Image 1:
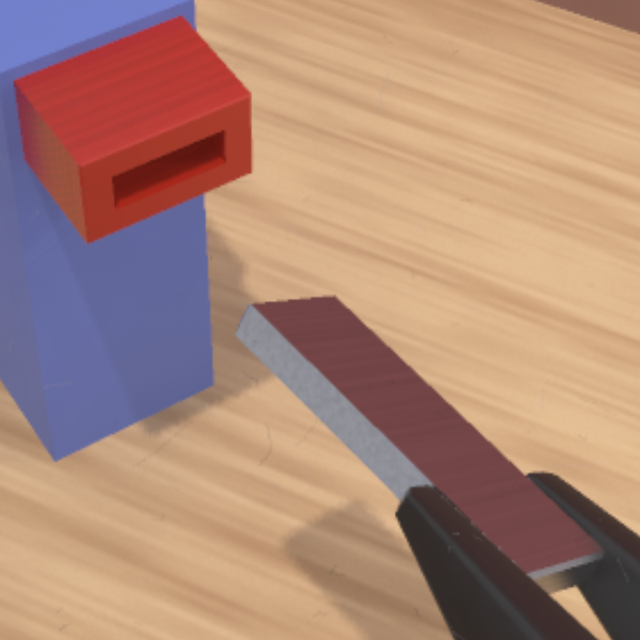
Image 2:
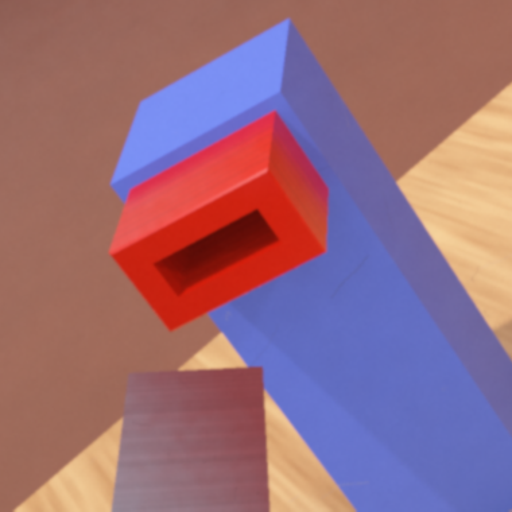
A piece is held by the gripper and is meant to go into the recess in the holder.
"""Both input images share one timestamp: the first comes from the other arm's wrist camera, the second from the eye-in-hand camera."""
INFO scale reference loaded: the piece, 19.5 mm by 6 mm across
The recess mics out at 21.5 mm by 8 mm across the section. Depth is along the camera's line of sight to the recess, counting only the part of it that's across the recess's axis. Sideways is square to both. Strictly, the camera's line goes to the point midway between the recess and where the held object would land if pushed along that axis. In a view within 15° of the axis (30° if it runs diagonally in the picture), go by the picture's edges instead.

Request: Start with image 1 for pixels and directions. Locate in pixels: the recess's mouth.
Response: [170, 169]

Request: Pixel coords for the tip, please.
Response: [283, 312]

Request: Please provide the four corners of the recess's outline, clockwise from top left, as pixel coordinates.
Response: [111, 177], [224, 129], [225, 162], [115, 210]

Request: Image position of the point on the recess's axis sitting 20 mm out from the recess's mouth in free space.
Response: [230, 243]

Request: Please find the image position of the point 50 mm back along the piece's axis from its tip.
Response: [494, 517]

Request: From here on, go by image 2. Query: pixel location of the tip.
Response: [197, 384]

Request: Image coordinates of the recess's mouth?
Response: [217, 253]

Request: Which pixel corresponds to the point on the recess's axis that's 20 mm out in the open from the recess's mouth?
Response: [205, 318]

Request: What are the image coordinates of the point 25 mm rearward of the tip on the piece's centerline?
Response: [193, 491]

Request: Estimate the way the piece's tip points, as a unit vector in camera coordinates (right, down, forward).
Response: [-0.09, -0.37, 0.93]

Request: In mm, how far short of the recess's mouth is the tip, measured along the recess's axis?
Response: 36.5 mm

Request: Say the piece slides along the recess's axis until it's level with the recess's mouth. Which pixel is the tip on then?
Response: [220, 257]

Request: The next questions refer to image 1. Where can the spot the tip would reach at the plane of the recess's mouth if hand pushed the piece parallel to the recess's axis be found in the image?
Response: [170, 173]

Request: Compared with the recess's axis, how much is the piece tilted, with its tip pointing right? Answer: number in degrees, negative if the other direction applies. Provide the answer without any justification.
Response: -6

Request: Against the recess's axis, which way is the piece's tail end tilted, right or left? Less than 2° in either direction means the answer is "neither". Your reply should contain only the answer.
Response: right

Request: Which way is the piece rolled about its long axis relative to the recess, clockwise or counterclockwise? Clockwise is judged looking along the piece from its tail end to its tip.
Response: clockwise

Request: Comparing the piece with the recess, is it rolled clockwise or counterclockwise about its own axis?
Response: clockwise

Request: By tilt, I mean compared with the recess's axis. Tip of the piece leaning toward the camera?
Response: Yes

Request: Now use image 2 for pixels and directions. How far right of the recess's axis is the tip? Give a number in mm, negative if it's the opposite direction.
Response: 0.6
